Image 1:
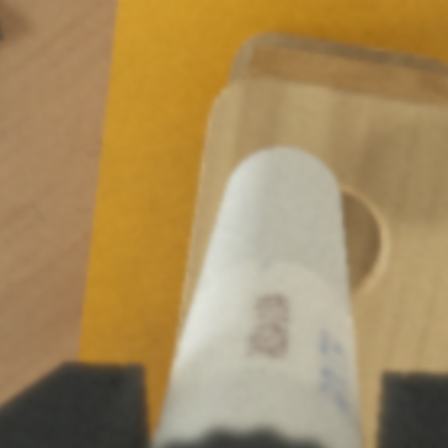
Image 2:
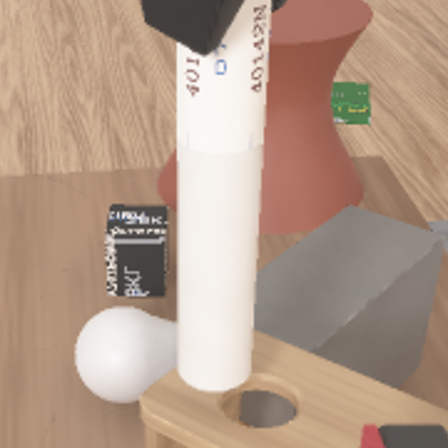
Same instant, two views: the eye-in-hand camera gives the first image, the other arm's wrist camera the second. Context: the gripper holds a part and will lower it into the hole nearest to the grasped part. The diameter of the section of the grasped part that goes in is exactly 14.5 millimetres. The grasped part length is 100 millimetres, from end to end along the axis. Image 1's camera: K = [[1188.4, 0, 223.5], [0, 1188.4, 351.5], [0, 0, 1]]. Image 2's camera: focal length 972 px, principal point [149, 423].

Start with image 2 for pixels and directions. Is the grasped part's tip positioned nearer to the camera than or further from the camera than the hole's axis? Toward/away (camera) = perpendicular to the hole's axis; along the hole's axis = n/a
Nearer
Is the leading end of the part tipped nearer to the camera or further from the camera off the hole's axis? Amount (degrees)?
0 degrees
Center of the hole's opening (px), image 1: [322, 248]
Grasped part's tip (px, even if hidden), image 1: [282, 202]
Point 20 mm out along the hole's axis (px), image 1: [323, 298]
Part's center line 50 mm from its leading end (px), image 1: [269, 343]
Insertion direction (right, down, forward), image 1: [0.07, -0.37, 0.92]
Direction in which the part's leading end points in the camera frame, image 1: [0.07, -0.36, 0.93]
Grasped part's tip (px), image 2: [214, 372]
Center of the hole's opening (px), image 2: [259, 399]
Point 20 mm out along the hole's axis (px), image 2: [266, 318]
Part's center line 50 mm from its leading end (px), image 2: [220, 131]
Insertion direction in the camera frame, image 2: [0.01, 0.77, 0.64]
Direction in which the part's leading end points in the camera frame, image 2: [0.02, 0.77, 0.63]
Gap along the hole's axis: 7.4 mm
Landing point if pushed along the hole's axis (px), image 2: [213, 401]
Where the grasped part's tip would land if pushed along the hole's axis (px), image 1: [284, 188]
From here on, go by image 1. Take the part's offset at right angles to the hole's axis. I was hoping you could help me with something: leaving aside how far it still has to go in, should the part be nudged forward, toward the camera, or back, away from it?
back
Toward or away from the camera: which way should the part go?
Away from the camera
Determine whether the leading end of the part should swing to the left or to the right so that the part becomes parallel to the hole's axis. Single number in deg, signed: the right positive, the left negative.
0
